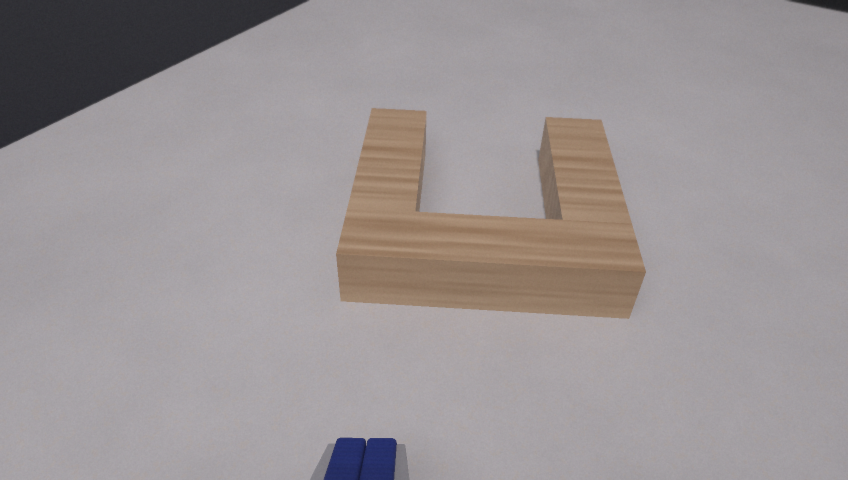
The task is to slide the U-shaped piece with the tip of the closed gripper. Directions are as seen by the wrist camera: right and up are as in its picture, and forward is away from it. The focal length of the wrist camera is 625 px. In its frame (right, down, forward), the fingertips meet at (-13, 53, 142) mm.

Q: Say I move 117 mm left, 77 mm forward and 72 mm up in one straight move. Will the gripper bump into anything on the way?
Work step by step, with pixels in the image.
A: Path of the gripper's tip: (366, 470) to (52, 185)
Height above the table: 13 mm to 13 mm
Nothing is in the way.
Answer: No.
